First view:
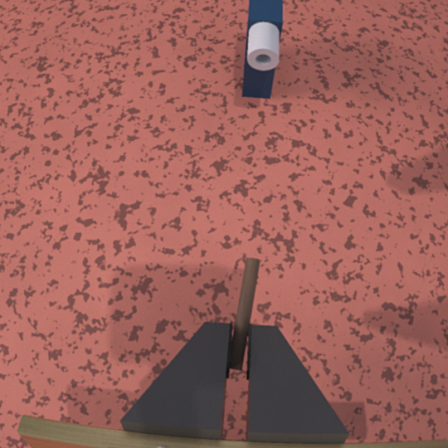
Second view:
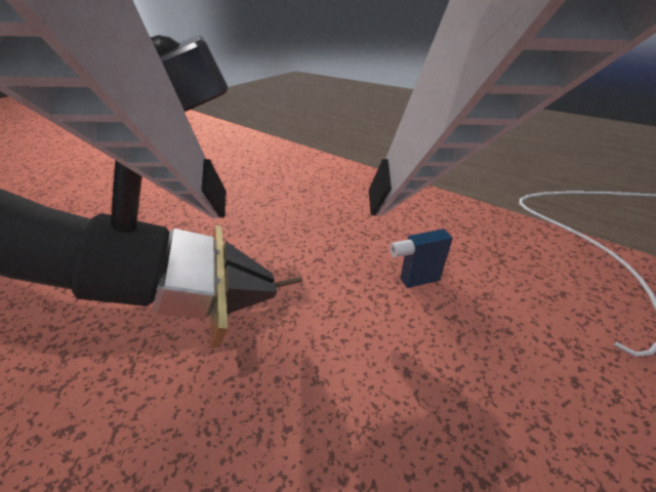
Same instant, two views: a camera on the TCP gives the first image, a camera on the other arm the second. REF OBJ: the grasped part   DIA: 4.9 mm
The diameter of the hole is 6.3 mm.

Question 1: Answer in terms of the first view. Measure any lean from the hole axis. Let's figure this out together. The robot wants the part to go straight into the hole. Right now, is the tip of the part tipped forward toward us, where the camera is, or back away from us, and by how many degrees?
Forward toward us, 7 degrees.
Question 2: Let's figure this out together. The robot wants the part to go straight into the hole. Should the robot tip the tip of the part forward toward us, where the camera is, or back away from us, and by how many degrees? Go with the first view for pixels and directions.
Back away from us, 7 degrees.
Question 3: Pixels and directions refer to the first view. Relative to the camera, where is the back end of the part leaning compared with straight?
Away from the camera
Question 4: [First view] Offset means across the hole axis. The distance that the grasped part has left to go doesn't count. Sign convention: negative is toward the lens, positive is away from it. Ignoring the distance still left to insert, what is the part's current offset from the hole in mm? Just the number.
11
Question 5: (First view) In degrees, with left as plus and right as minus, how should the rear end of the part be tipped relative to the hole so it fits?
-6°
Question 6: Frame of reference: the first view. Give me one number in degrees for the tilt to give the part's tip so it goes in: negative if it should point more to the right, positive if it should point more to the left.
+6°
